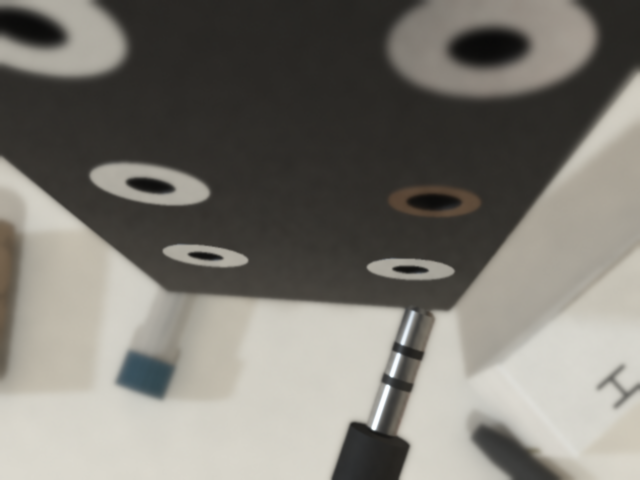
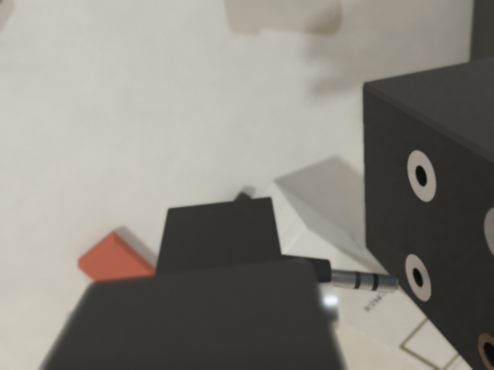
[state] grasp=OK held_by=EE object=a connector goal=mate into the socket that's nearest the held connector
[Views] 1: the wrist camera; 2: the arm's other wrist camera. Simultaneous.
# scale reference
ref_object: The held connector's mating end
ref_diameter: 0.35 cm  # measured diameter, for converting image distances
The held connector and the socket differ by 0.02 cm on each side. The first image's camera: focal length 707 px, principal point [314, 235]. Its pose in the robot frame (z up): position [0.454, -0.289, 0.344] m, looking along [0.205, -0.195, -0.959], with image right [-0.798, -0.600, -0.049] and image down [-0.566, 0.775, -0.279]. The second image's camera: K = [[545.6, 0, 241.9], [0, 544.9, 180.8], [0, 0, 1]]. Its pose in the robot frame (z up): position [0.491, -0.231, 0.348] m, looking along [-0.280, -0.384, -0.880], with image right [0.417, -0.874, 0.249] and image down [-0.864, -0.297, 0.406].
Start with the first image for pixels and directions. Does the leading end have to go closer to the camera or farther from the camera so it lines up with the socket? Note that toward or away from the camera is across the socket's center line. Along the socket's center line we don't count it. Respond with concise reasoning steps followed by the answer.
The first image: leading end at [422, 308], socket at [410, 269]
The second image: leading end at [396, 284], socket at [418, 277]
Let g be the gap along the axis, d the offset away from the first image's camera, and s the offset to the right in the first image
s ≈ 1.4 mm
In the first image it looks 4.1 mm out along the axis: 0.97 g + 0.24 d = 4.1
In the second image it looks 0.2 mm across the axis (down is positive): -0.6 d + 0.8 s = 0.2
Solving: g = 3.8 mm, d = 1.5 mm
Answer: Closer
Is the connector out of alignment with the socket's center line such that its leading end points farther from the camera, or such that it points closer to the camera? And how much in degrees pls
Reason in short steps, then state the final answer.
If it were straight, the connector would be seen about 79° from end-on
It's seen about 91° from end-on
Its tail end leans 91 - 79 = 12° farther from the camera, so its leading end points closer to the camera
Answer: Closer, 12°
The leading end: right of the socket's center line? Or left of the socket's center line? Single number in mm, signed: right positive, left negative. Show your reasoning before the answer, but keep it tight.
Leading end at [422, 308], socket at [410, 269]
Gap along the axis ≈ 3.9 mm
Pushed straight in, it lands at [423, 273]
Its miss has a component of 13.4 px right
Scale that way ≈ 9.43 px/mm
Offset = 13.4 / 9.43 = 1.4 mm
Answer: 1.4
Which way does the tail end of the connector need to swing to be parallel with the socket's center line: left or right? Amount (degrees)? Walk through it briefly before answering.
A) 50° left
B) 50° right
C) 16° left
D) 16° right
Leading end at [422, 308]
10 mm back along its center line: [392, 398]
If it were straight, that would be at [418, 404]
The difference has a component of 27.0 px left
At about 9.67 px/mm, that's 27.0 / 9.67 = 2.8 mm
Its tail end leans asin(2.8 / 10) = 16° that way, so its leading end points right
Answer: D
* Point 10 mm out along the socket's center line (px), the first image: [406, 364]
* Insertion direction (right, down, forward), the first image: [0.08, -0.96, 0.27]
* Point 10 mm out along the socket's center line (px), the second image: [370, 290]
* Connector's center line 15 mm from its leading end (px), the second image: [321, 276]
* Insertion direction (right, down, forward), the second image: [0.96, -0.21, 0.17]
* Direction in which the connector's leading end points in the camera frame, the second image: [0.99, 0.12, 0.09]
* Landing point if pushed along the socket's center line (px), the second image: [413, 279]
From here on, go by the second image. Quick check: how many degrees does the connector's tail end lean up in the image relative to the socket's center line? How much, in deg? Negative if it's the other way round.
20
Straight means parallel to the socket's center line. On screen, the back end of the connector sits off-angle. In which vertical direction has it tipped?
Up
